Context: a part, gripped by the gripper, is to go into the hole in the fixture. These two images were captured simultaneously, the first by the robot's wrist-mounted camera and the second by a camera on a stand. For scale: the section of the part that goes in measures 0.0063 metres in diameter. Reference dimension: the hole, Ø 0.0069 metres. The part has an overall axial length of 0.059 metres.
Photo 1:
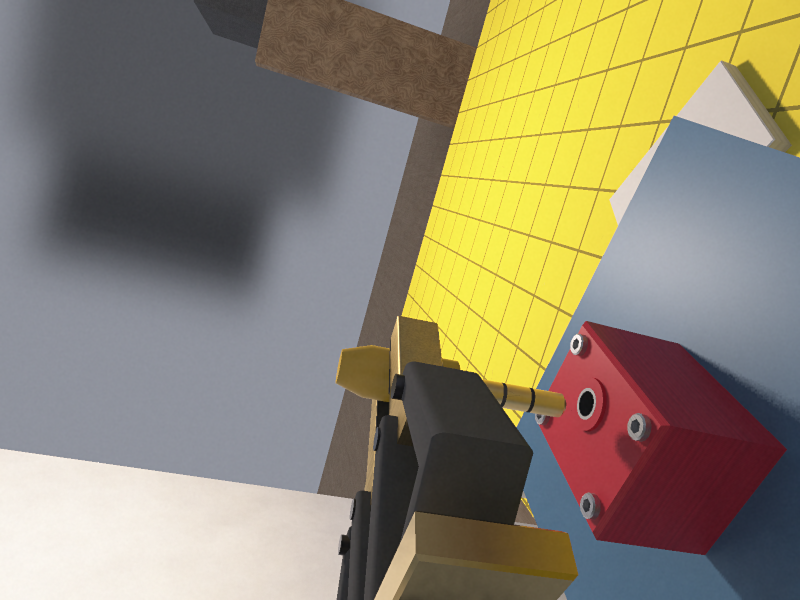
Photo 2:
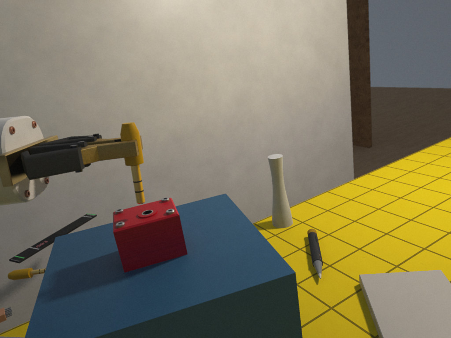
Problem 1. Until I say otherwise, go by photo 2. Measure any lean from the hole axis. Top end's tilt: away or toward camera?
away

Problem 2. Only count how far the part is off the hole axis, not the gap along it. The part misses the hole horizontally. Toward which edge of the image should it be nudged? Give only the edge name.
right

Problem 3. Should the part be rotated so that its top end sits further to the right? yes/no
no

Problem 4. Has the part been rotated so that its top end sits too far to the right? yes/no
yes

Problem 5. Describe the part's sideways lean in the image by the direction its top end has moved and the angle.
Right, 4°
